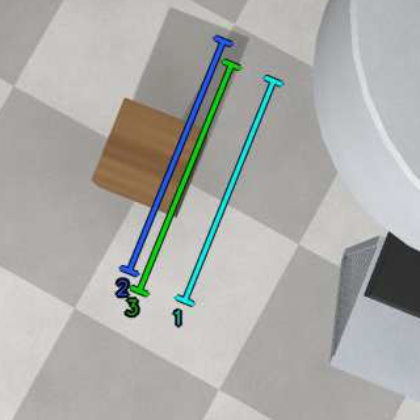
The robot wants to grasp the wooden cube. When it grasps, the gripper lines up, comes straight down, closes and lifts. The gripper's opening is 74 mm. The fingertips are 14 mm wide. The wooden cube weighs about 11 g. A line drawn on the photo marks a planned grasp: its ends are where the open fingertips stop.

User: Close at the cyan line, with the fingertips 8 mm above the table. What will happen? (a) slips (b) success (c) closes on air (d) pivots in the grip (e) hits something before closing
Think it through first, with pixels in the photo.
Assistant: Open fingertips: (184, 300) and (273, 80)
Way in: clear.
Between the pads: nothing. They close 5 mm to the side of it.
Answer: c
